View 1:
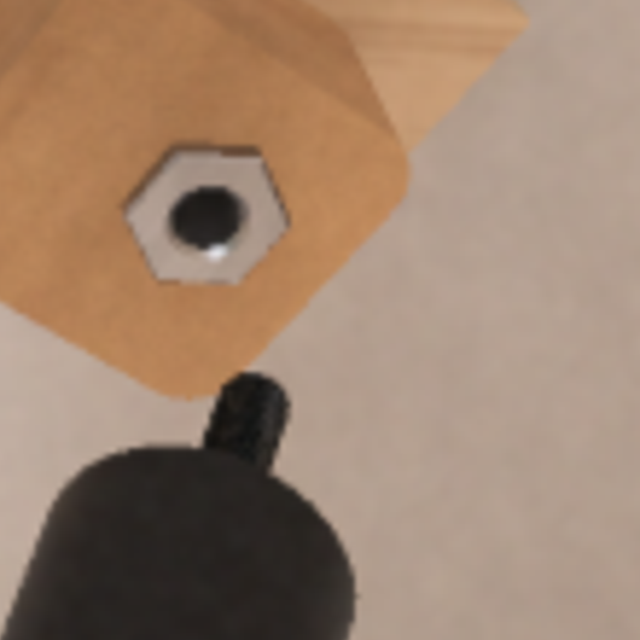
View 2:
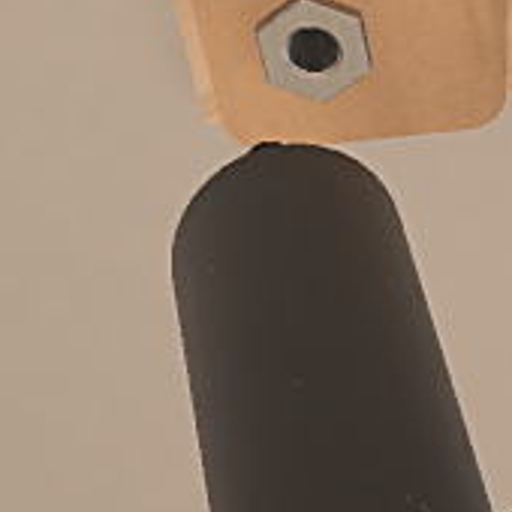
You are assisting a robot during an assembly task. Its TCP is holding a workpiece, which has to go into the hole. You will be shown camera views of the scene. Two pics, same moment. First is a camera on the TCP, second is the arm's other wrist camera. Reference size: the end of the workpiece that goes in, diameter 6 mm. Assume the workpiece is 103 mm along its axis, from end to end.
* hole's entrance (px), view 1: (208, 222)
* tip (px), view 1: (255, 400)
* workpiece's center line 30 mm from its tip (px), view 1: (175, 632)
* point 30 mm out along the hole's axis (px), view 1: (261, 409)
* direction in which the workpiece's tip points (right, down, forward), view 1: [0.35, -0.47, 0.81]
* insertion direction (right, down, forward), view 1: [0.00, -0.51, 0.86]
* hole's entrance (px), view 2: (312, 53)
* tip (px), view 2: (267, 164)
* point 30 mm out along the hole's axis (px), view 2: (275, 194)
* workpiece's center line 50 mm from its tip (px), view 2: (322, 395)
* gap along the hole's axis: 26.1 mm
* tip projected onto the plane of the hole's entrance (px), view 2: (300, 45)
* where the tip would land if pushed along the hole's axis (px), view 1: (209, 239)

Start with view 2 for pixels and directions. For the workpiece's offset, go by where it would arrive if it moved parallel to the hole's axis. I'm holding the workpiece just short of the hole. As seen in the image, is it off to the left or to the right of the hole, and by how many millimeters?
To the left, 1.8 mm

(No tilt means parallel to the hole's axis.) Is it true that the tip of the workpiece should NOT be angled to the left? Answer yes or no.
yes

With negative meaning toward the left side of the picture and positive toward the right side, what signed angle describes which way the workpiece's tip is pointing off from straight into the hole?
-11°

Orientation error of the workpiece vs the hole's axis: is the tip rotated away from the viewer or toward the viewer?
away

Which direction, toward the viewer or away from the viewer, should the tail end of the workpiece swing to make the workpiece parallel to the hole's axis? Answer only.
away

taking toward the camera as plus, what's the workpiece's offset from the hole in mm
+0.7 mm

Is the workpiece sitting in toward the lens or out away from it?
in

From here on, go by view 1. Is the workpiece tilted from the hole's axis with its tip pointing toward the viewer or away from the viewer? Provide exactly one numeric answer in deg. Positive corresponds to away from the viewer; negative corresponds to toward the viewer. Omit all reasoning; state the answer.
7
